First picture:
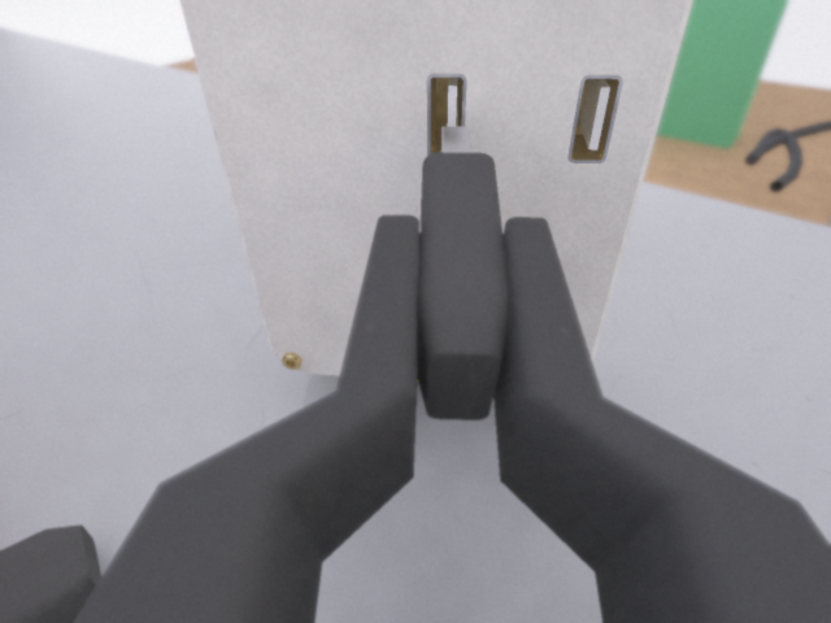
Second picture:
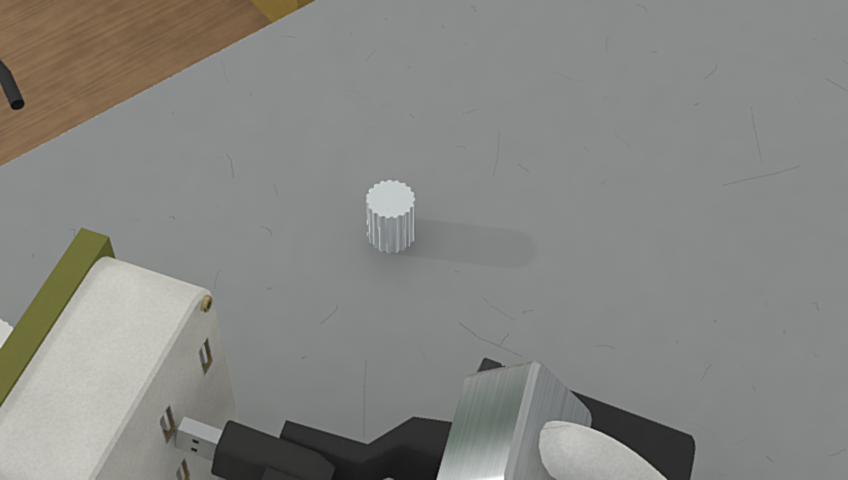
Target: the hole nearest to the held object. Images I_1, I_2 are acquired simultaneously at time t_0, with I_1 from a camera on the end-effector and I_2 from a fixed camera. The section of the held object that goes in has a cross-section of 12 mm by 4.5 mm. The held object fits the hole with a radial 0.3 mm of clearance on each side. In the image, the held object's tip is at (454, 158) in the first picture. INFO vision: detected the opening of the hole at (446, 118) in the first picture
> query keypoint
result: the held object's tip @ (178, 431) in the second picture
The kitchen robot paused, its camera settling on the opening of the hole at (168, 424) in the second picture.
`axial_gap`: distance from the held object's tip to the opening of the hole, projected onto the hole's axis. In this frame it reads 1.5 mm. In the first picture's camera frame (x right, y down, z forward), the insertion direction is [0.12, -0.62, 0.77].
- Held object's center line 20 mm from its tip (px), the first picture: (456, 240)

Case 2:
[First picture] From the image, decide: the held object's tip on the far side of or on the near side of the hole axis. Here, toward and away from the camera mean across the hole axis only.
Far side

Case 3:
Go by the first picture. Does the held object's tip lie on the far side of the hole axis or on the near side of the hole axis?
Far side
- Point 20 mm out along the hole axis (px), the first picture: (435, 169)
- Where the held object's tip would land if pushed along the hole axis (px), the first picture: (454, 155)
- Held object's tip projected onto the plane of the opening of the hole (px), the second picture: (173, 429)
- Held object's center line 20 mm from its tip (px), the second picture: (246, 456)

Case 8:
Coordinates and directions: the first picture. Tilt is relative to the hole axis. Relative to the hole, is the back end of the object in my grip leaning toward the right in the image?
Yes

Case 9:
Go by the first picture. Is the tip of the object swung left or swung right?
It's swung left.
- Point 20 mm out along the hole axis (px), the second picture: (233, 447)

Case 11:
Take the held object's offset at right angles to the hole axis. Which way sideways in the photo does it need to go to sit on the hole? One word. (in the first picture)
left

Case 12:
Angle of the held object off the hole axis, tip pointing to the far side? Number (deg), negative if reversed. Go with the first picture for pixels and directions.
-11

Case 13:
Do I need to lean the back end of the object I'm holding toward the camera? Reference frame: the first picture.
Yes.
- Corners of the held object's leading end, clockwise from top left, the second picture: (183, 415), (180, 434), (174, 447), (176, 429)
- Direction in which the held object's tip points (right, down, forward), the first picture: [0.03, -0.77, 0.64]
